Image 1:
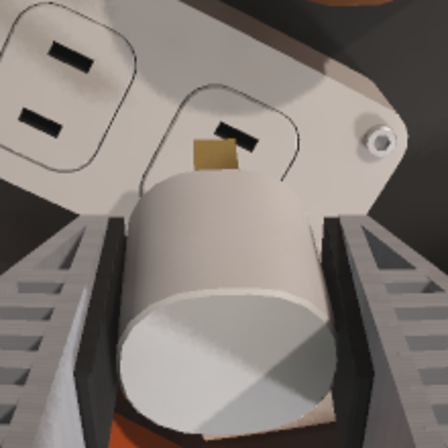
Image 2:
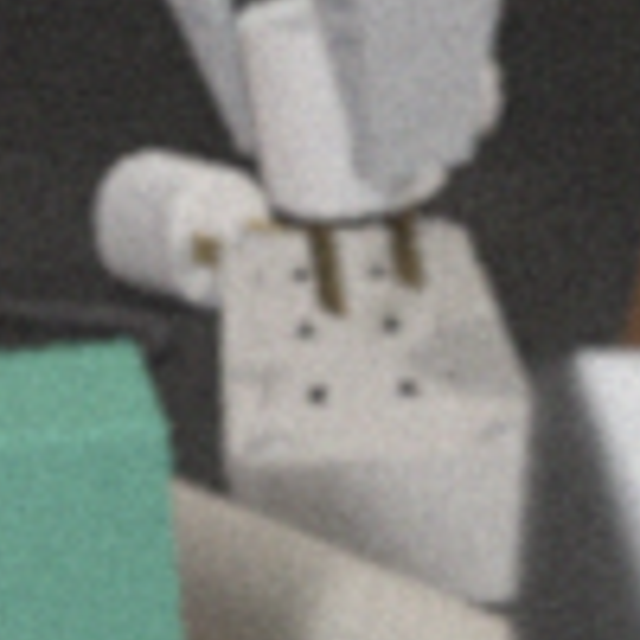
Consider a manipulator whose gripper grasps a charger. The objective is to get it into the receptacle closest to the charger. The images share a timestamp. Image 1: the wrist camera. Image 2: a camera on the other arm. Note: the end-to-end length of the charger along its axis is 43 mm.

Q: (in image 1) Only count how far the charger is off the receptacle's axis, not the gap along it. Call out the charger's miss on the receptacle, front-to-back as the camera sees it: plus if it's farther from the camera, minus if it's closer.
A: -3.3 mm
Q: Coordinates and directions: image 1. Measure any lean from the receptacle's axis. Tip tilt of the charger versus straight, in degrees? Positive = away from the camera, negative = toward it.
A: -7°
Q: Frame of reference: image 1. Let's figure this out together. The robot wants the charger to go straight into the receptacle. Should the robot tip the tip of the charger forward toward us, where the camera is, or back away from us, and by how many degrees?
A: Back away from us, 7 degrees.
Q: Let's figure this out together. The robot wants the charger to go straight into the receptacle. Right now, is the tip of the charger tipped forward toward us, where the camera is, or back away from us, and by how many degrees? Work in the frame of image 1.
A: Forward toward us, 7 degrees.
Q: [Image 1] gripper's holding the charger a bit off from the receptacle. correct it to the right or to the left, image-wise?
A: to the right
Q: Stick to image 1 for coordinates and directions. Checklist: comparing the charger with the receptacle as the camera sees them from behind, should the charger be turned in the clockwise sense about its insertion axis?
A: Yes
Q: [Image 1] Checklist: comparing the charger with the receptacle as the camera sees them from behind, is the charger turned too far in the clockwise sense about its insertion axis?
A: No
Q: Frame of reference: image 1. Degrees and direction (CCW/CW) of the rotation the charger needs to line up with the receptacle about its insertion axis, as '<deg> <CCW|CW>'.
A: 28 CW
